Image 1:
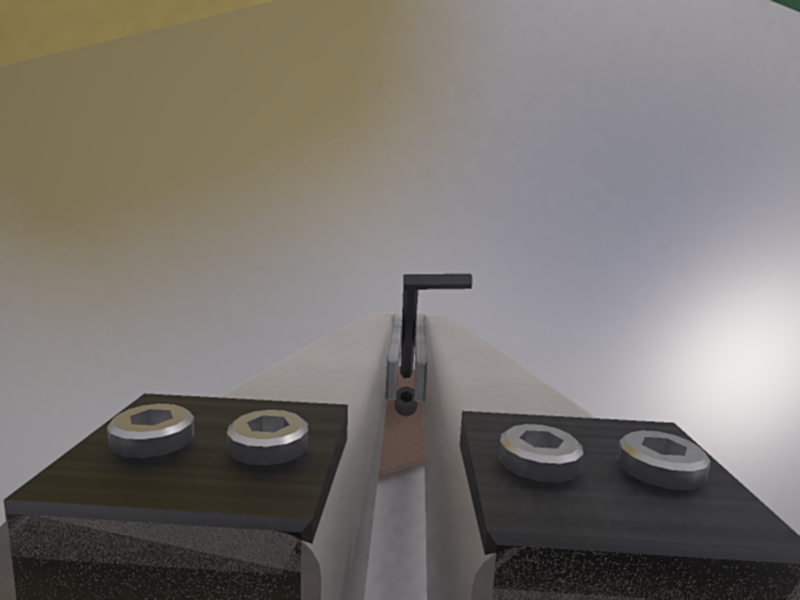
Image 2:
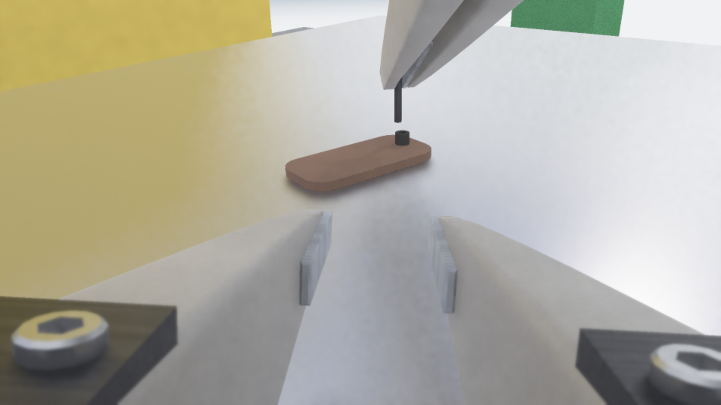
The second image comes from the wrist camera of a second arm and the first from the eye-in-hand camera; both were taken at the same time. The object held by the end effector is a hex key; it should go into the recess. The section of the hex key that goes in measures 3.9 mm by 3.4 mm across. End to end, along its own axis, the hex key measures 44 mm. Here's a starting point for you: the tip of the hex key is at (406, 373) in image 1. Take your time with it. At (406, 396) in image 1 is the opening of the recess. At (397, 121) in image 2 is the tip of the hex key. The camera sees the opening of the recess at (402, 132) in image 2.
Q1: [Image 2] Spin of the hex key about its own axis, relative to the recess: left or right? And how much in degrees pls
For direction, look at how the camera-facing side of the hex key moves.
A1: 17 degrees left
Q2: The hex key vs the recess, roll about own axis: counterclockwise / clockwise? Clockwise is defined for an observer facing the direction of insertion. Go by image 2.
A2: clockwise
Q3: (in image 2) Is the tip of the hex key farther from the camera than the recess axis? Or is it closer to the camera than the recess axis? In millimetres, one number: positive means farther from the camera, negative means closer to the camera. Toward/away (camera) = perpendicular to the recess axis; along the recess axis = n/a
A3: 5.4
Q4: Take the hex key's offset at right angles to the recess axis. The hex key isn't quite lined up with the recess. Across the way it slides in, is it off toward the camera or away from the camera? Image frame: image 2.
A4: away
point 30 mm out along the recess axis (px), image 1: (409, 338)
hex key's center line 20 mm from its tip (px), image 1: (408, 334)
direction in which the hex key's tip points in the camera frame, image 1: [0.00, 0.63, 0.77]
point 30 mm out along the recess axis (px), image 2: (402, 70)
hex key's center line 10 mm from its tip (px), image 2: (398, 102)
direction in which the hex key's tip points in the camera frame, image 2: [0.02, 0.91, 0.42]
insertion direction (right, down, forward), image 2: [0.02, 0.91, 0.42]
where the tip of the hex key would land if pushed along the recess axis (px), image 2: (397, 128)
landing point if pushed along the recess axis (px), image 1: (406, 380)
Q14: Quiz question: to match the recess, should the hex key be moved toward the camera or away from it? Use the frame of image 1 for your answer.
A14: Toward it
